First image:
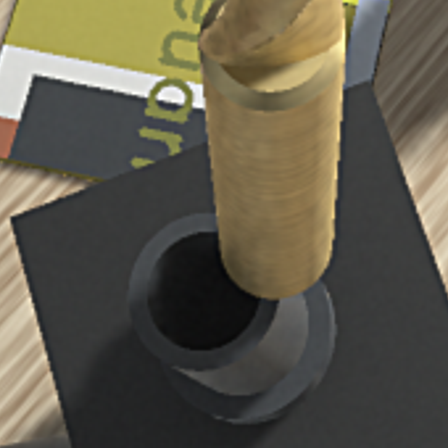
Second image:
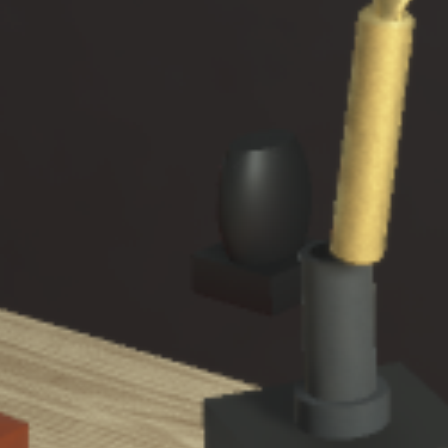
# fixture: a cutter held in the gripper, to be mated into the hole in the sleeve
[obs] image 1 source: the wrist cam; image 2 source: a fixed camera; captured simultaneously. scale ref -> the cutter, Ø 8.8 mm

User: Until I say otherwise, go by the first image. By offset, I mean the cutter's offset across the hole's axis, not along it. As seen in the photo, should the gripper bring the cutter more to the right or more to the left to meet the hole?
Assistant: It should bring it more to the left.

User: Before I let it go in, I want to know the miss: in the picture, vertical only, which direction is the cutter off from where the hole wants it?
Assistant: Up

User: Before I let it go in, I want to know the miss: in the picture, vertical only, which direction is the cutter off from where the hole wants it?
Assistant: Up

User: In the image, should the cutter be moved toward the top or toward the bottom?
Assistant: Bottom

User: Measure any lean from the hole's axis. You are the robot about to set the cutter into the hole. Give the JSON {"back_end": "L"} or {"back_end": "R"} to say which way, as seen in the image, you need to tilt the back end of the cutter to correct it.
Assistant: {"back_end": "L"}

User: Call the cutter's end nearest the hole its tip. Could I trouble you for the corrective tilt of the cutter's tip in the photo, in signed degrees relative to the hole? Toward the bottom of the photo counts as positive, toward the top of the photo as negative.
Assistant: -8°
